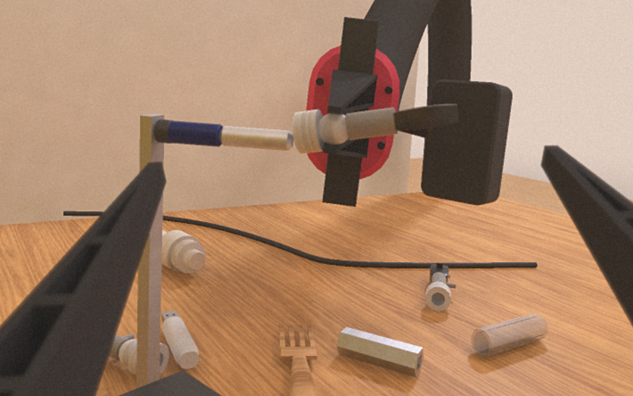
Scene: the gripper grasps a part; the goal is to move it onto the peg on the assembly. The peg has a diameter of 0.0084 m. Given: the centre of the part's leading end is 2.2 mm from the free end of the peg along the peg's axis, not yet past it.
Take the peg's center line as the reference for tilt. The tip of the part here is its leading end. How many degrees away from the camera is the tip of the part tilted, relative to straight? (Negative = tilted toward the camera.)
6.2°
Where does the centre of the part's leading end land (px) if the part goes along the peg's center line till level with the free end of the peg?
(293, 132)
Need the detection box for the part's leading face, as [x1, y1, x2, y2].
[292, 112, 304, 153]
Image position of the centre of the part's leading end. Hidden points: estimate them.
(298, 133)
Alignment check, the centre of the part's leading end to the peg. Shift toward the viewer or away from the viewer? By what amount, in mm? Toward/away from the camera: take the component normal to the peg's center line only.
Unclear from this view: probably between 3.0 mm toward and 7.0 mm away. A closer look or another angle would help.
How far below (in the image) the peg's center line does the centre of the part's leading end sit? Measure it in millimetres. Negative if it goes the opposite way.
-3.4
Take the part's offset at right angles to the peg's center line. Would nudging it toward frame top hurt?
Yes
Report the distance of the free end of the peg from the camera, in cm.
23.1 cm
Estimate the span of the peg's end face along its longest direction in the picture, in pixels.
13
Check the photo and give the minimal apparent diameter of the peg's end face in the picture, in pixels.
2
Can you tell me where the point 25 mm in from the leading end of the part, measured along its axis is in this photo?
(358, 125)
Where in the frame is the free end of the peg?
(292, 141)
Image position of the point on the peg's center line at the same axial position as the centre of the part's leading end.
(297, 141)
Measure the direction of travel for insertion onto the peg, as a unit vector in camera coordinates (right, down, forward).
[-0.99, -0.08, 0.08]
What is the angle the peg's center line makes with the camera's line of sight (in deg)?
79.9
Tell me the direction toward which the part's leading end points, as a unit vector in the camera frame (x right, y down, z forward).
[-0.97, 0.11, 0.19]
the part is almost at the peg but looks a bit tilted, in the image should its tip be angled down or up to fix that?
its tip should be angled up.
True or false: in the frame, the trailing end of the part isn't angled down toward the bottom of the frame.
True
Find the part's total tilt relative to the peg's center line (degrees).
12.7
